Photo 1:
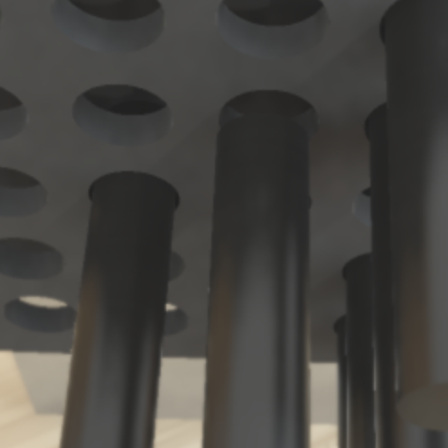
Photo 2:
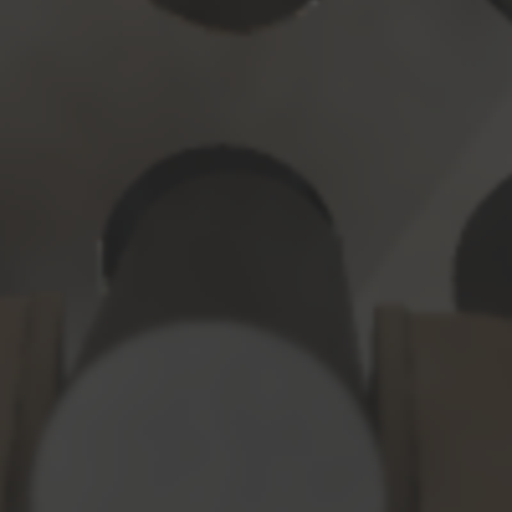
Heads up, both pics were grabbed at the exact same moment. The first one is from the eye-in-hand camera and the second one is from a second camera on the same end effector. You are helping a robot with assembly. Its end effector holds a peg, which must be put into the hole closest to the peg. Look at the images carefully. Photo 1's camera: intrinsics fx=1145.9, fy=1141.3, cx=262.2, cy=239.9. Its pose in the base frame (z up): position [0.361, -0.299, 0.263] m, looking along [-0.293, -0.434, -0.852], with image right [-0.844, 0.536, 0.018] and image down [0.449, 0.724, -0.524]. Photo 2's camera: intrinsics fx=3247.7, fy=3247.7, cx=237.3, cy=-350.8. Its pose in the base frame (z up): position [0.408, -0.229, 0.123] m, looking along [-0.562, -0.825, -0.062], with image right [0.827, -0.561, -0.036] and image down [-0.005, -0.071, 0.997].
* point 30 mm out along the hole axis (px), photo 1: (261, 327)
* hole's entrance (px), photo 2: (220, 268)
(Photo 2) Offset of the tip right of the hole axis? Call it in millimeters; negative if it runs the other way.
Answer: +0.7
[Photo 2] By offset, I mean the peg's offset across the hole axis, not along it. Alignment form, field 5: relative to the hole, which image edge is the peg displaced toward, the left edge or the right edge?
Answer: Right edge
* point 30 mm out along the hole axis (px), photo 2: (217, 355)
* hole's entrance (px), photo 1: (268, 121)
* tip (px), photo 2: (233, 285)
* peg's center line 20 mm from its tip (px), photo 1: (259, 278)
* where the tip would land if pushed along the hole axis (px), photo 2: (233, 276)
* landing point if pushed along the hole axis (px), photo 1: (263, 119)
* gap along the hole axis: 3.5 mm
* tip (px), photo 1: (262, 141)
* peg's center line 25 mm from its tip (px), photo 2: (225, 352)
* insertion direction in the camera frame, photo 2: [0.00, 0.06, 1.00]
